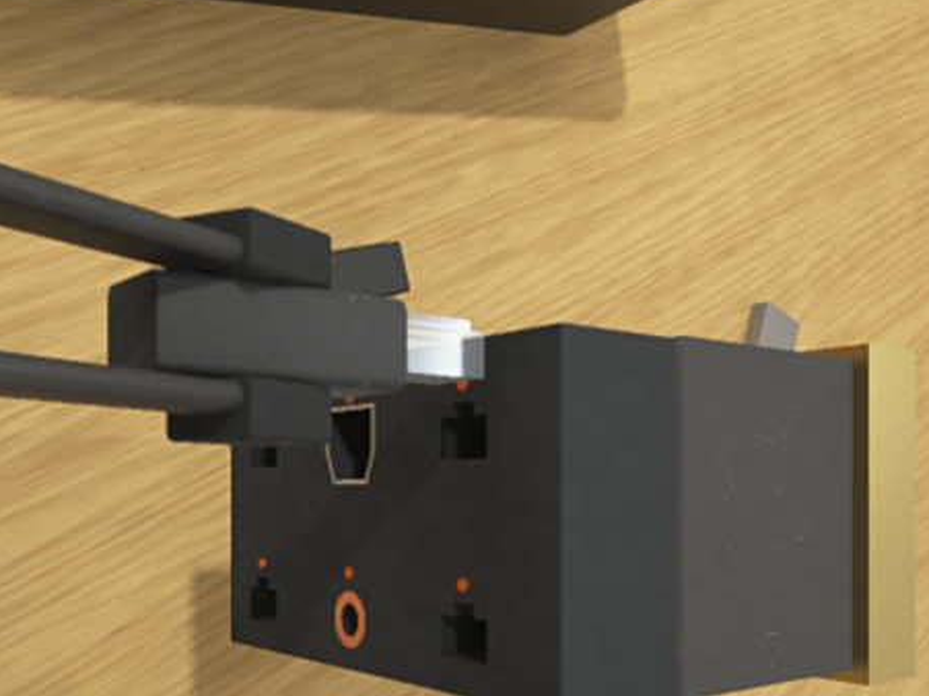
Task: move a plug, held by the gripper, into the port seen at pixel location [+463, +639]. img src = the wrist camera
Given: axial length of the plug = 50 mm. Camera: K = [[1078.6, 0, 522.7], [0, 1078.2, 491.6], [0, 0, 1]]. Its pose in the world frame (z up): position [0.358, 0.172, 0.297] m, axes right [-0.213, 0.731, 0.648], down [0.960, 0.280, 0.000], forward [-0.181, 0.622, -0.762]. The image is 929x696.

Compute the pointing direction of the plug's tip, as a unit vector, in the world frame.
[-0.28, 0.96, 0.00]
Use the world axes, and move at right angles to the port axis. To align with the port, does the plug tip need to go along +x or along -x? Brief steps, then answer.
Move toward the bottom of the picture ≈ 43.0 mm, along [0.96, 0.28, 0.01]
Move to the far side ≈ 6.6 mm, along [0.01, 0.00, -1.00]
x: 43.0 × 0.96 + 6.6 × 0.01 = 41.3 mm
Answer: +x
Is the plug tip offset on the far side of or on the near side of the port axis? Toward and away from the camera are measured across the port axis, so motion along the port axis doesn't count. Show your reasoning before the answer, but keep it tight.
Tip at (460, 359), port at (463, 639)
Gap along the axis ≈ 5.0 mm
Pushed straight in, it lands at (487, 362)
Its miss has a component of 26.0 px to the near side
Scale that way ≈ 3.95 px/mm
Offset = 26.0 / 3.95 = 6.6 mm
Answer: Near side
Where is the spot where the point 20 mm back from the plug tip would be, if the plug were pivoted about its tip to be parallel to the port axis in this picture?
(345, 348)
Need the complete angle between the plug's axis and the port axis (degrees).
0
